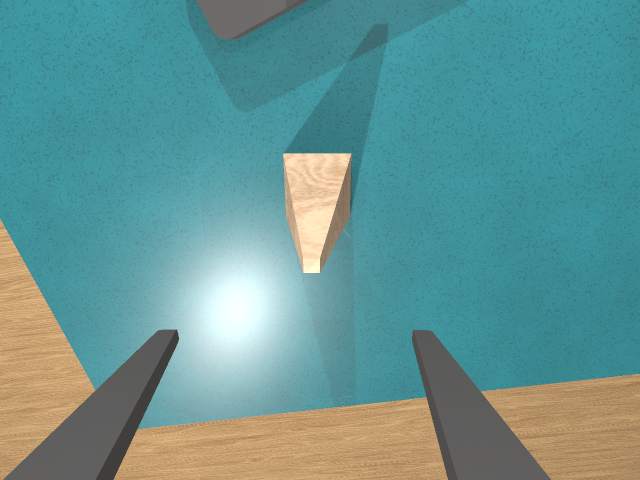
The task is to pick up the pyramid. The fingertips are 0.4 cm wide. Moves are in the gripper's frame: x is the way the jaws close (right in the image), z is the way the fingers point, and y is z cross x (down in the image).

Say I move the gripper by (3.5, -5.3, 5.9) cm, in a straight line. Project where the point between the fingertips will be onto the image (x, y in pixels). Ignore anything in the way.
(400, 108)

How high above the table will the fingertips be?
5.8 cm

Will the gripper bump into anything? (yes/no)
no
